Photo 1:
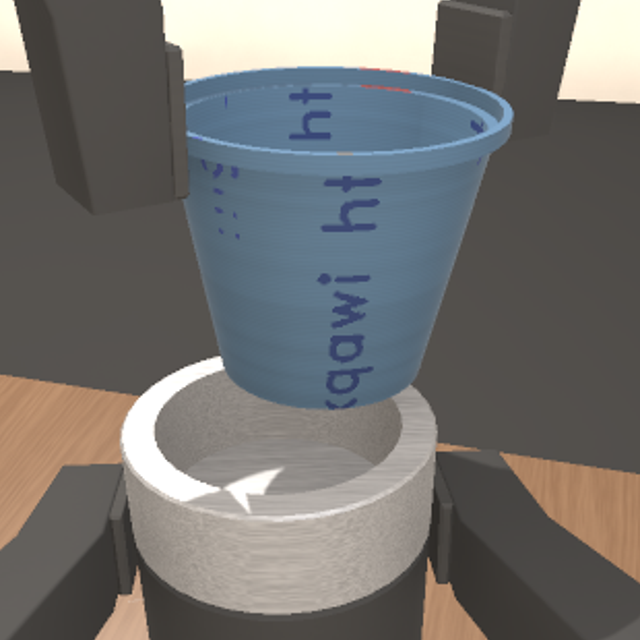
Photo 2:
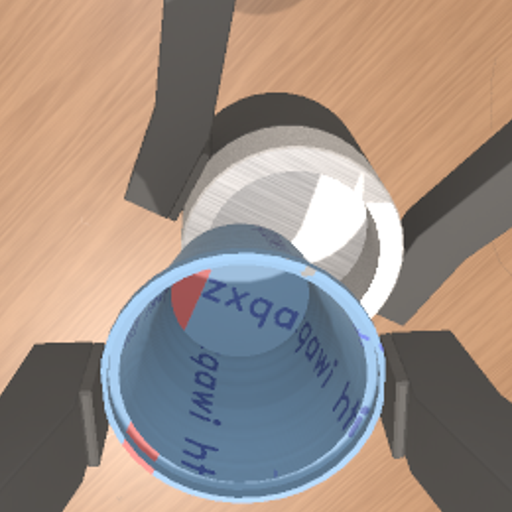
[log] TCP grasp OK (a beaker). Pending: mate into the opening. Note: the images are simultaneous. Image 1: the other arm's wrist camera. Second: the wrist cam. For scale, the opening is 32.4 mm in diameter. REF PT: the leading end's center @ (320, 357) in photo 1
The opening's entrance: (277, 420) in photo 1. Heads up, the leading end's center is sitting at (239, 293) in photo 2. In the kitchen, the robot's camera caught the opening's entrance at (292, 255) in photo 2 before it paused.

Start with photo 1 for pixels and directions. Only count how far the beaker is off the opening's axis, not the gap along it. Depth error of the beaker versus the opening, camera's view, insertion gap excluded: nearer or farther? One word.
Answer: farther

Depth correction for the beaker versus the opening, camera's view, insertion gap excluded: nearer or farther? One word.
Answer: nearer

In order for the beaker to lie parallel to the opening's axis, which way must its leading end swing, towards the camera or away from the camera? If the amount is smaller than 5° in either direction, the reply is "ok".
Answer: ok

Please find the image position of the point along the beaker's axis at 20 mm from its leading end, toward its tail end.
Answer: (325, 217)

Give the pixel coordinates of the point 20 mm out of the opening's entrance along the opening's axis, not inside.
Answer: (272, 277)

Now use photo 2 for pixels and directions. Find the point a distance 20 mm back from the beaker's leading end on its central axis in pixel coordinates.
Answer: (241, 343)

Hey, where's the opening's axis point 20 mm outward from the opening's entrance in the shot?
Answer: (304, 303)

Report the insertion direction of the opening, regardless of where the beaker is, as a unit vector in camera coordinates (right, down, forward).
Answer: [-0.02, -0.43, 0.90]

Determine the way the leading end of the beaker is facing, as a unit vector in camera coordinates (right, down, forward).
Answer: [0.01, -0.41, 0.91]

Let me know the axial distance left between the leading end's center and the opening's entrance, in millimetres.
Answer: 4

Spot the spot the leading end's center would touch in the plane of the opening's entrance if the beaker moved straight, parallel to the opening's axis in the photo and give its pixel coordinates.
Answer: (238, 284)

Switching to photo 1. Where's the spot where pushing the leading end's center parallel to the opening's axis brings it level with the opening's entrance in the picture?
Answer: (320, 382)

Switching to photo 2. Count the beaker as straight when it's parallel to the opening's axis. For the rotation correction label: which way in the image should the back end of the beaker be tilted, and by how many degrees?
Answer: Right, 2°
